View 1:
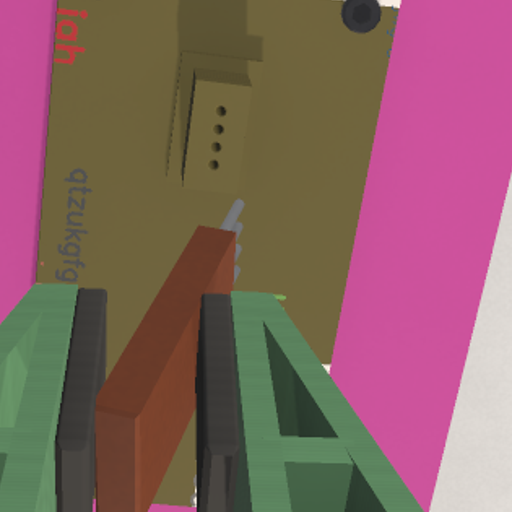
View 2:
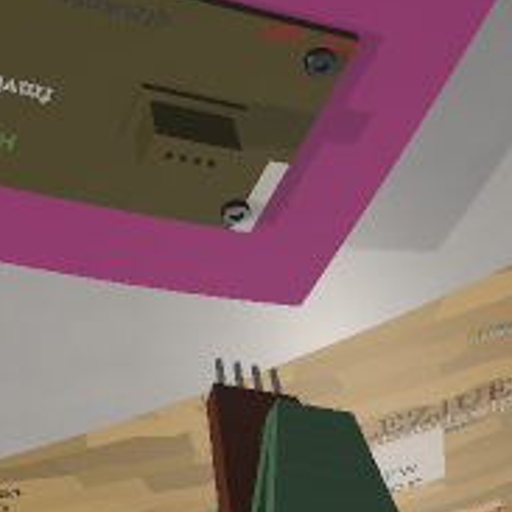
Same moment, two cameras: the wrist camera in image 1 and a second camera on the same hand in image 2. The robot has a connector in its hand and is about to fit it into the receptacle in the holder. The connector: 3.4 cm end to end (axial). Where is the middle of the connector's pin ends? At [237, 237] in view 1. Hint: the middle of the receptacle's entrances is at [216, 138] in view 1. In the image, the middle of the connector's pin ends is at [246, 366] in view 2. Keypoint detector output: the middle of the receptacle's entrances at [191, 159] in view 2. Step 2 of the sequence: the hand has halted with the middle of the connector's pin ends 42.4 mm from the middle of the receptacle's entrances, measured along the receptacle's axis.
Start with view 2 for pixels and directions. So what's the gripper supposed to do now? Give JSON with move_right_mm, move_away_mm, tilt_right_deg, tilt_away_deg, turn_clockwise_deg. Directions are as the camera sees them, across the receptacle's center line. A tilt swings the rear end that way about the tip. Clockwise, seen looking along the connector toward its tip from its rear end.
{"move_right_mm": -0.7, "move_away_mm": -0.5, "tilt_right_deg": 2, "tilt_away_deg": 21, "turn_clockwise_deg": 4}
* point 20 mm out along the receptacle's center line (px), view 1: [224, 180]
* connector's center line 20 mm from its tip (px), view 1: [176, 355]
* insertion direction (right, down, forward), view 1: [-0.05, -0.36, 0.93]
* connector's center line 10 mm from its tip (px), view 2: [253, 408]
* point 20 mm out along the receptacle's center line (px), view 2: [211, 247]
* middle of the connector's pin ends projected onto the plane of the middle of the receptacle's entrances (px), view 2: [196, 160]
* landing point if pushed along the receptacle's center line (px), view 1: [217, 132]
